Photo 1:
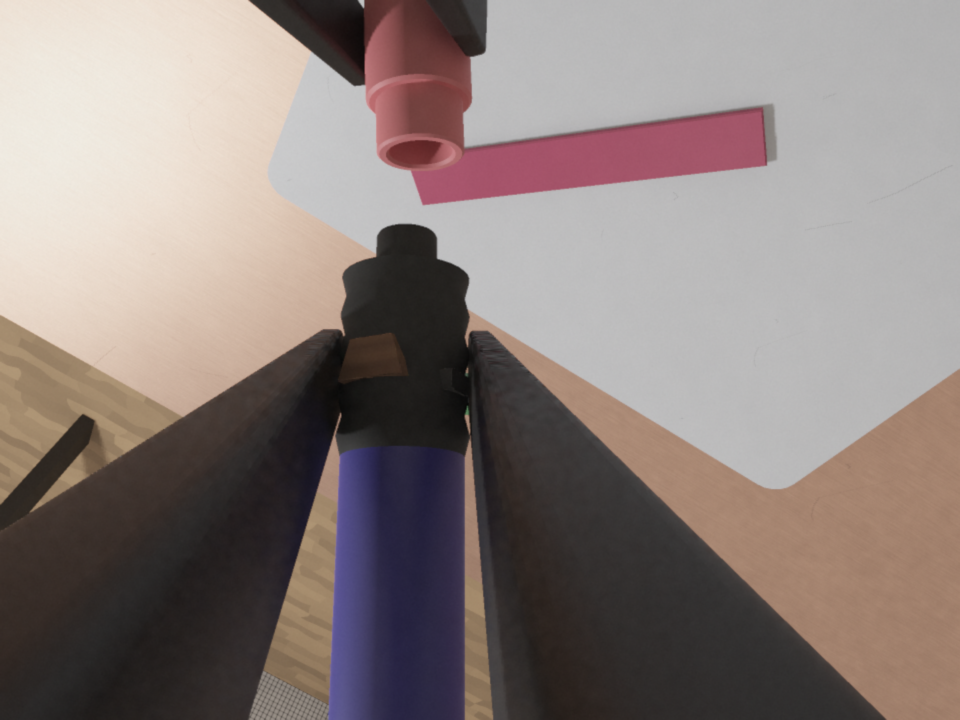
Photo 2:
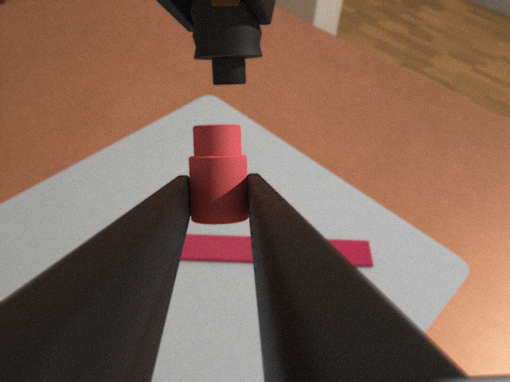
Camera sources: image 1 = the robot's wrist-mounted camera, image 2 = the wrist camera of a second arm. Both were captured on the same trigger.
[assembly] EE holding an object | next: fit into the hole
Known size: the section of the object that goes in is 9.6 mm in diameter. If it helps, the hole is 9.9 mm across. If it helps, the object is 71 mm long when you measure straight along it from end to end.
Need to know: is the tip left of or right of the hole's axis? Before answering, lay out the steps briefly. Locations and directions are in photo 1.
Tip at (407, 236), hole at (420, 154)
Gap along the axis ≈ 11.9 mm
Pushed straight in, it lands at (405, 165)
Its miss has a component of 15.8 px left
Scale that way ≈ 6.36 px/mm
Offset = 15.8 / 6.36 = 2.5 mm
So: left
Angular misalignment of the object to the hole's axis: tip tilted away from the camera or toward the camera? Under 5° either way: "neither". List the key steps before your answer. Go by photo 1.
If it were straight, the object would be seen about 72° from end-on
It's seen about 65° from end-on
Its back end leans 72 - 65 = 7° toward the camera, so its tip points away from the camera
So: away
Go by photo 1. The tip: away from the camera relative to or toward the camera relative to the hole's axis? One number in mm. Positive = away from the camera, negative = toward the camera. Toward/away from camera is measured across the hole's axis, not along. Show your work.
Photo 1: tip at (407, 236), hole at (420, 154)
Photo 2: tip at (229, 84), hole at (216, 125)
Let g be the gap along the axis, d the offset away from photo 1's camera, and s the offset to the right in photo 1
s ≈ -2.5 mm
In photo 1 it looks 12.4 mm out along the axis: 0.92 g + 0.4 d = 12.4
In photo 2 it looks 4.1 mm across the axis (right is positive): 0.49 d - 0.87 s = 4.1
Solving: g = 11.8 mm, d = 3.9 mm
So: +3.9
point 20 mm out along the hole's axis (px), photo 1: (424, 279)
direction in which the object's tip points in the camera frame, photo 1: [-0.01, -0.96, 0.29]
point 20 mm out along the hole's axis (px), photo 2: (214, 54)
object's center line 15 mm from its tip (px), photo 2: (227, 29)
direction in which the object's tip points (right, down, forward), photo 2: [0.04, 0.98, 0.22]
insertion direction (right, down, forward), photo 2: [0.02, 1.00, 0.09]
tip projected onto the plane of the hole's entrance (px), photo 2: (230, 125)
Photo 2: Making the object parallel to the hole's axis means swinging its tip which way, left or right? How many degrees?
1° left
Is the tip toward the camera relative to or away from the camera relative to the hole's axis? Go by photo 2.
away
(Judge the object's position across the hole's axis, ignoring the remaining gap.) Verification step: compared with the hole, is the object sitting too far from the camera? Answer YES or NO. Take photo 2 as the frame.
YES
